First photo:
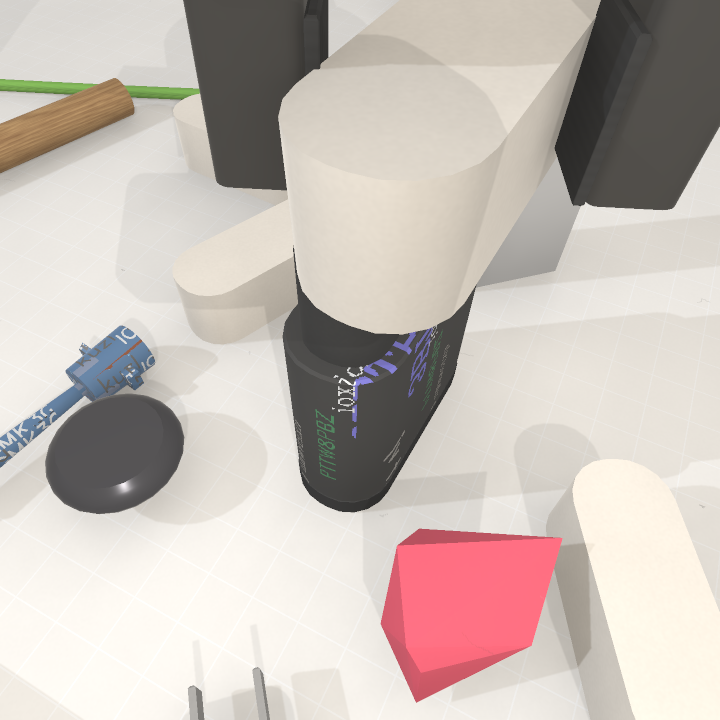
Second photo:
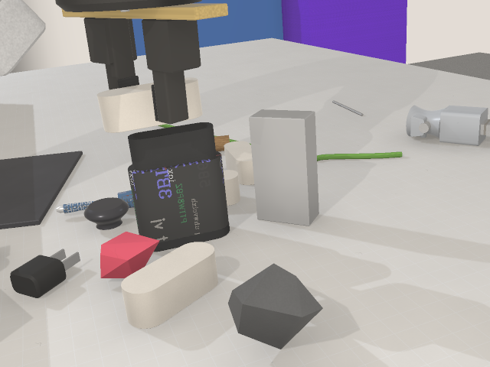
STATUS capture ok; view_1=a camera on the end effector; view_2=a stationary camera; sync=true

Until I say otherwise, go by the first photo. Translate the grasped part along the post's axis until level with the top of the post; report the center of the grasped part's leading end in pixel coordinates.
[438, 244]
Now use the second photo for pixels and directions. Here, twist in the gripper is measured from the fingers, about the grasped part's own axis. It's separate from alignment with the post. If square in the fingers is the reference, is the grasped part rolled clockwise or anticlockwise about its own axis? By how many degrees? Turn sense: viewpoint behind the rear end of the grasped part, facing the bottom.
Clockwise, 28.1°
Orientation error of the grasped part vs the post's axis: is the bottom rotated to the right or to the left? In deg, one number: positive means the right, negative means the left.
1.4
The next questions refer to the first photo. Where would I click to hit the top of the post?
[403, 184]
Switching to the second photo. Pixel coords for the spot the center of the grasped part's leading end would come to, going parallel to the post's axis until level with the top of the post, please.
[156, 138]
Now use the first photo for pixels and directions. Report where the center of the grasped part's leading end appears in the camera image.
[447, 188]
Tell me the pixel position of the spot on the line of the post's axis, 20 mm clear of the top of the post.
[414, 72]
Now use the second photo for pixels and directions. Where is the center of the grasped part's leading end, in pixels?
[154, 121]
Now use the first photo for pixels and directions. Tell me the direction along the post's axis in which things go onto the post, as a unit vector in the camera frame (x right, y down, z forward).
[-0.02, 0.60, 0.80]
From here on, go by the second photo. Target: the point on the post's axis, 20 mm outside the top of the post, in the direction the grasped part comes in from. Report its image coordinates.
[166, 100]
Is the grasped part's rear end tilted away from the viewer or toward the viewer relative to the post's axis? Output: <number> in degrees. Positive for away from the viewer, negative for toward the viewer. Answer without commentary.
0.4
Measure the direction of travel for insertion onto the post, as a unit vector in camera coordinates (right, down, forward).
[0.09, 0.93, 0.36]
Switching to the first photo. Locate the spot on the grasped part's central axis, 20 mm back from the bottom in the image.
[468, 49]
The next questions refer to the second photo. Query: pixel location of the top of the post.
[170, 130]
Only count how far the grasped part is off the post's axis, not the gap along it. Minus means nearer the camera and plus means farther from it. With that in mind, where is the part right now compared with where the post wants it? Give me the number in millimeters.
-13.4 mm
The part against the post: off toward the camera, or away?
toward the camera
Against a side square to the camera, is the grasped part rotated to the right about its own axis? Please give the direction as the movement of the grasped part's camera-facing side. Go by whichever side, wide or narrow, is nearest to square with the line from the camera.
Yes
